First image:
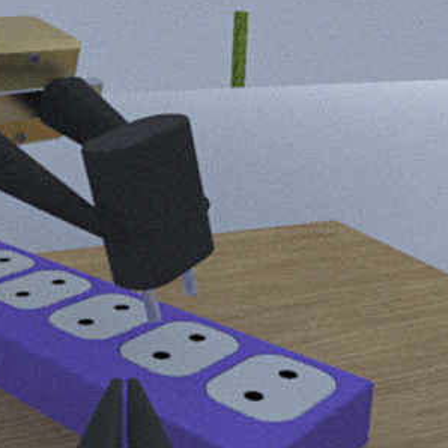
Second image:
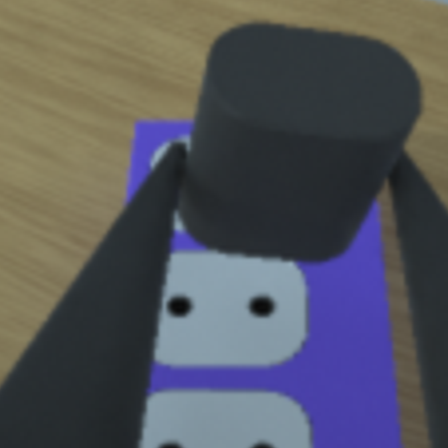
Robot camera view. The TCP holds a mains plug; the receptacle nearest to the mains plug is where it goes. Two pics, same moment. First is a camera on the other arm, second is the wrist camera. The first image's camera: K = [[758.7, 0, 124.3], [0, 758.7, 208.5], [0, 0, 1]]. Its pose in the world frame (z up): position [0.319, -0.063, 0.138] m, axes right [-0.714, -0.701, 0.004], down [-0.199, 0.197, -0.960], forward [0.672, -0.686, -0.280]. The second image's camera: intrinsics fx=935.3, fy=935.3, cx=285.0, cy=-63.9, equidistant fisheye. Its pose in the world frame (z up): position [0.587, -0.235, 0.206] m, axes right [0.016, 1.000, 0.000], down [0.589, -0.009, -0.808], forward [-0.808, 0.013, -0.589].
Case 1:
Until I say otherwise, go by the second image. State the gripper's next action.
Swing the mains plug's upper end 11 degrees to the left and 8 degrees further from the camera, pivoting on its leading end. Move the mains plug 0.0086 m to the left and 0.0034 m nearer to the camera. Then push it straight in.
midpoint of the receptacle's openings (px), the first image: [179, 346]
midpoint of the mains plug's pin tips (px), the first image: [174, 306]
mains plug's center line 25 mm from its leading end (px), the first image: [159, 238]
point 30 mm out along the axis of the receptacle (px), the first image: [181, 265]
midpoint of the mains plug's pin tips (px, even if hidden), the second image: [255, 246]
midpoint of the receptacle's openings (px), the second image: [220, 306]
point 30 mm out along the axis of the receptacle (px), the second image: [213, 231]
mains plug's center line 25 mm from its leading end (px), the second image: [276, 188]
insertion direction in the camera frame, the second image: [0.00, 0.81, 0.59]
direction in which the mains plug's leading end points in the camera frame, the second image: [-0.20, 0.72, 0.66]
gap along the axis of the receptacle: 0.0187 m
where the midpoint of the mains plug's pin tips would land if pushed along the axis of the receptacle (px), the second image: [257, 291]
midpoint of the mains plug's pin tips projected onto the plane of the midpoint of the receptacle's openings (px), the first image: [172, 358]
